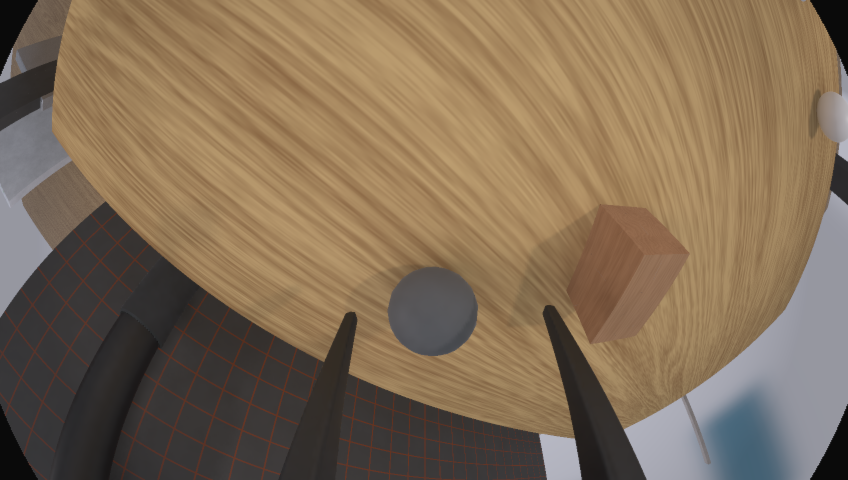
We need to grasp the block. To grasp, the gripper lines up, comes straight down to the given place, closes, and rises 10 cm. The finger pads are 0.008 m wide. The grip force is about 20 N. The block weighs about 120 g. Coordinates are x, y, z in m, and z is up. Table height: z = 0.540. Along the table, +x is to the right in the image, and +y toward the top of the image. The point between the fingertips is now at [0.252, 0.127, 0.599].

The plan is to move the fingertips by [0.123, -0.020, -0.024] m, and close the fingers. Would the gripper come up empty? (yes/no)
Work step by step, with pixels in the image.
Open fingertips: [564, 301] and [662, 288]
Their height above the table: 0.035 m
Way in: clear.
The fingers overlap it by 0.019 m from their tips.
Width at the pads: 0.044 m
Once gripped, the pads press on it head-on.
Weight: about 120 g
Center of mass: [622, 275], 0.011 m horizontally from the middle of where it's gripped
The pads can hold that.
Answer: no
